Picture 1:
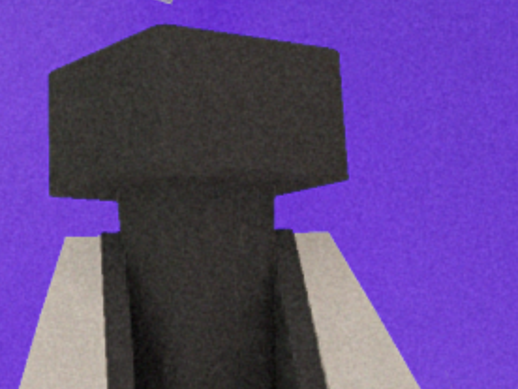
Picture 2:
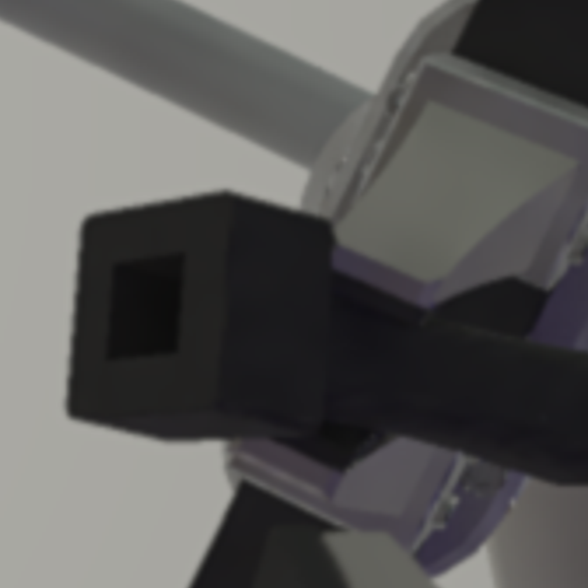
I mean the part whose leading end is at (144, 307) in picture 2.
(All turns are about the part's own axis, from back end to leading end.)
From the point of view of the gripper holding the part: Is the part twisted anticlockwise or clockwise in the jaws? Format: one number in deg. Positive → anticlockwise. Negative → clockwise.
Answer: -30

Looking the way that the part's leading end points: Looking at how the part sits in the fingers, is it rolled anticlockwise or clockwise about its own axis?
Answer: clockwise

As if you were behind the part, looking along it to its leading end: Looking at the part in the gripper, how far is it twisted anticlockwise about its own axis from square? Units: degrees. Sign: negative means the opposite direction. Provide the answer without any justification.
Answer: -30

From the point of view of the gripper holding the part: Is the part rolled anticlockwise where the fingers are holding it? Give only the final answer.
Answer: no
